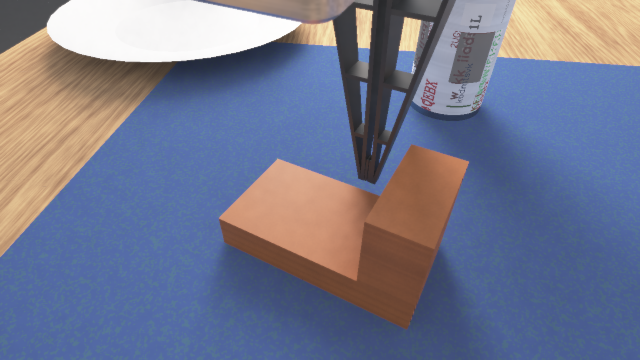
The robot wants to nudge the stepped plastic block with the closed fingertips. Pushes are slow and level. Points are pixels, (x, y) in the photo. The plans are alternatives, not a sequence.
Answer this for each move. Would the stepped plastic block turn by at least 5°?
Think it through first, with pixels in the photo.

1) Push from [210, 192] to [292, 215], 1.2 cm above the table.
Center of mass: [357, 228]
Looking along the push, its line passes 0.2 cm left of the center of mass.
That leaves almost no lever to turn it.
Answer: No

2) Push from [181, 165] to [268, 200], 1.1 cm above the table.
Center of mass: [357, 228]
Looking along the push, its line passes 0.1 cm left of the center of mass.
That leaves almost no lever to turn it.
Answer: No

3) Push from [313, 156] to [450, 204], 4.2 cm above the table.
Center of mass: [357, 228]
Looking along the push, its line passes 0.9 cm left of the center of mass.
Pushing on the left turns it clockwise.
Answer: Yes

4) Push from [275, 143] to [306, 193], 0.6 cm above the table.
Center of mass: [357, 228]
Looking along the push, its line passes 0.7 cm right of the center of mass.
Pushing on the right turns it counterclockwise.
Answer: Yes

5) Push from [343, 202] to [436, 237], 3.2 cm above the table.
Center of mass: [357, 228]
Looking along the push, its line passes 0.1 cm right of the center of mass.
That leaves almost no lever to turn it.
Answer: No

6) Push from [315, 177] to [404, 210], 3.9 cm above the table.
Center of mass: [357, 228]
The line of the push goes through the center of mass.
That leaves almost no lever to turn it.
Answer: No
